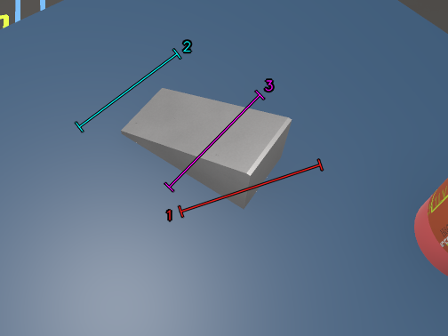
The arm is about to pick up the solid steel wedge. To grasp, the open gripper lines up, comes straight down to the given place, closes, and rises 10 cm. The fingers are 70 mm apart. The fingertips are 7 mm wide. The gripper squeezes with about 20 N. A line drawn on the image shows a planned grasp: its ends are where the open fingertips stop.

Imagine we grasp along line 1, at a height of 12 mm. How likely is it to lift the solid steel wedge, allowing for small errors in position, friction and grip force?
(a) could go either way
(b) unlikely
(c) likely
b
